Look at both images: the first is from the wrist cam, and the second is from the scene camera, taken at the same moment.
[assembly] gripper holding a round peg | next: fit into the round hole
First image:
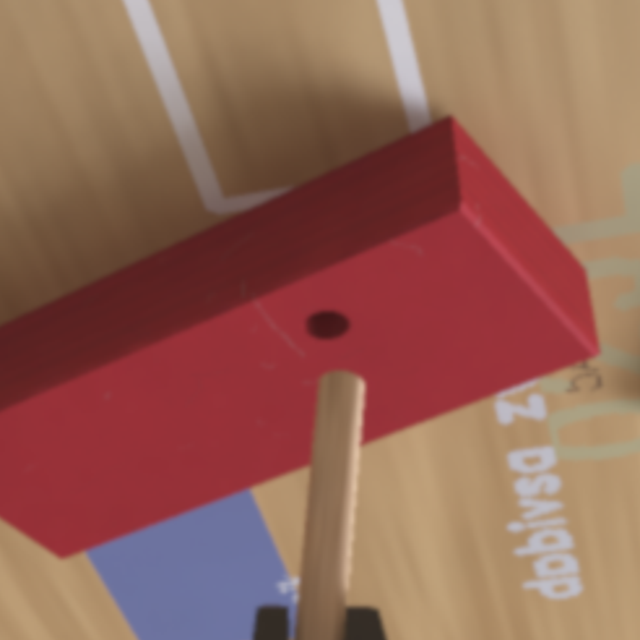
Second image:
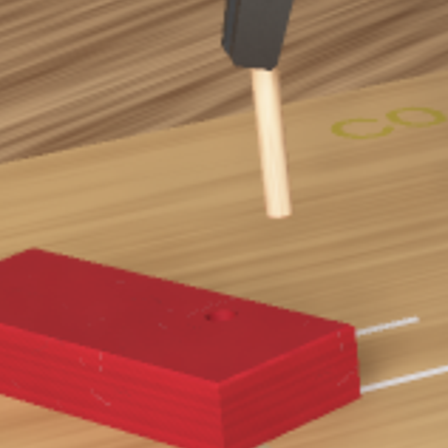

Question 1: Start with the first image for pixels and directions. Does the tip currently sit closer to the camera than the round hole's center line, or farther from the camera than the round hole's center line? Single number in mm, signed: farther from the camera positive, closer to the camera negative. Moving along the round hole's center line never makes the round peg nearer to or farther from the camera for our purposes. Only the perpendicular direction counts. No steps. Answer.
-10.4

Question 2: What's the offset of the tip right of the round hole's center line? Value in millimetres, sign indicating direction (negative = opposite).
1.1

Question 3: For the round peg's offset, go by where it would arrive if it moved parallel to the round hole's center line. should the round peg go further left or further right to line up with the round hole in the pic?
further left

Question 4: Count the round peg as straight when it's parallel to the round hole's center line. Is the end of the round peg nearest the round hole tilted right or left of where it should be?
right
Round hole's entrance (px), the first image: (326, 325)
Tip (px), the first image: (341, 381)
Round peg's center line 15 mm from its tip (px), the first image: (329, 521)
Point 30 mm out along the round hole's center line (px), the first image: (339, 587)
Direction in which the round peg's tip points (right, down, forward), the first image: [0.13, -0.75, 0.65]
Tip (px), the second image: (280, 216)
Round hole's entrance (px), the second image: (220, 316)
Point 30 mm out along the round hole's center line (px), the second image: (202, 127)
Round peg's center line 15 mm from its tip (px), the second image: (269, 119)
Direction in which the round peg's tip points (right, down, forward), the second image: [0.11, 0.98, 0.15]
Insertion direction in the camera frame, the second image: [0.10, 0.96, 0.26]
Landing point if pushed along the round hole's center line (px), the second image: (288, 307)
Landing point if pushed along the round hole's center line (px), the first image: (335, 258)

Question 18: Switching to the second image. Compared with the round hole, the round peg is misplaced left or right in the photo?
Right
